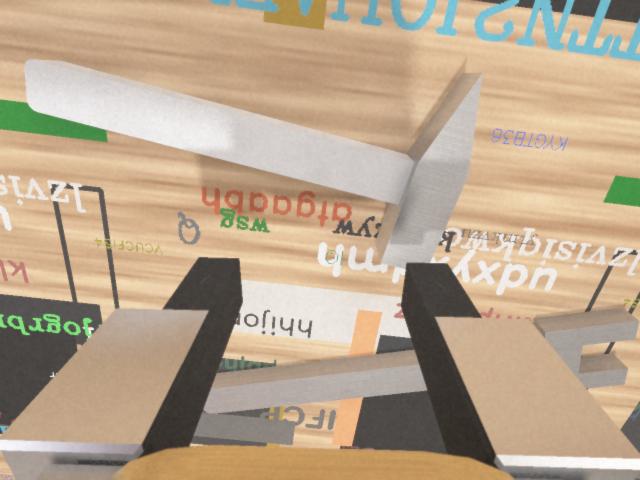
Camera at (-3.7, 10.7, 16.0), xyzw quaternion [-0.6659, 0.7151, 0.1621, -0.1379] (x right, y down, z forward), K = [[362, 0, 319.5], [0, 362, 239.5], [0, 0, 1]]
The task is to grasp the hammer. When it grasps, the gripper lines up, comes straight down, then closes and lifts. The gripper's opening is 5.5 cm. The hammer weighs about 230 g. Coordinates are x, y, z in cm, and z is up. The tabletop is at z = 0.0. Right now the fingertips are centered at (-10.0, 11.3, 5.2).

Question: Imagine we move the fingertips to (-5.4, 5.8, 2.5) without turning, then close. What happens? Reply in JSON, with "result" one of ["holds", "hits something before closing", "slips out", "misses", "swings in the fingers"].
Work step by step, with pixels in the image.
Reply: Open fingertips: (392, 115) and (549, 118)
Their height above the table: 2.5 cm
Way in: clear.
Between the pads: nothing. They close 0.4 cm short of it.
Answer: {"result": "misses"}

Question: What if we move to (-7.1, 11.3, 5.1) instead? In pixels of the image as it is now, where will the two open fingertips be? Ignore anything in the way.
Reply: (228, 195) and (403, 199)

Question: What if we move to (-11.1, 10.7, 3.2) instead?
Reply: (273, 274) and (408, 277)

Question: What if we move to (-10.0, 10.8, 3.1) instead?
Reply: (267, 249) and (406, 252)

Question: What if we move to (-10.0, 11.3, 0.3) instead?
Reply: (265, 223) and (382, 226)
